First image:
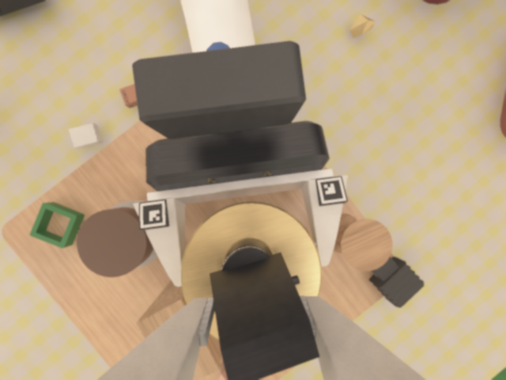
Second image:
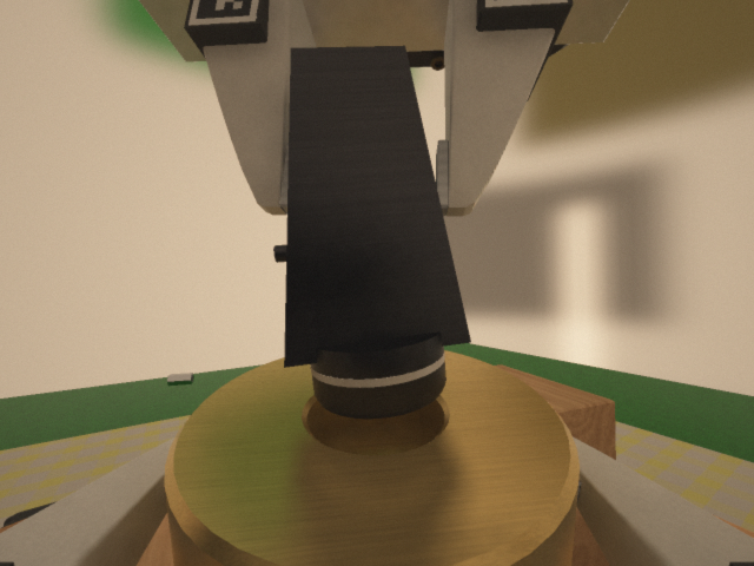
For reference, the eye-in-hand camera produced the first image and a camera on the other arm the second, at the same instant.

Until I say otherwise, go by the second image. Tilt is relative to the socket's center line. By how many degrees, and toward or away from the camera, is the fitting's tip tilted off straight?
3 degrees, toward the camera.
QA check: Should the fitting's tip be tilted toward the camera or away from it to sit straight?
The tip should be tilted 3° away from the camera.
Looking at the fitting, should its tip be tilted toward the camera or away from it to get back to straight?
away
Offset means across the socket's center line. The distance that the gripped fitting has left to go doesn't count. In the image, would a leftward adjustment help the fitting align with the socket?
Yes
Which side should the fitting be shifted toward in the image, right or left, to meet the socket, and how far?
Left, 1.1 mm
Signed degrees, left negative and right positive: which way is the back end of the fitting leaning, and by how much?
-5°
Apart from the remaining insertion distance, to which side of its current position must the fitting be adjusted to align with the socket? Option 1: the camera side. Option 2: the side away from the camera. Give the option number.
1
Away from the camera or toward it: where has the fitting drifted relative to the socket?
Away from it
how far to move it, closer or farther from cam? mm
closer, 2.0 mm
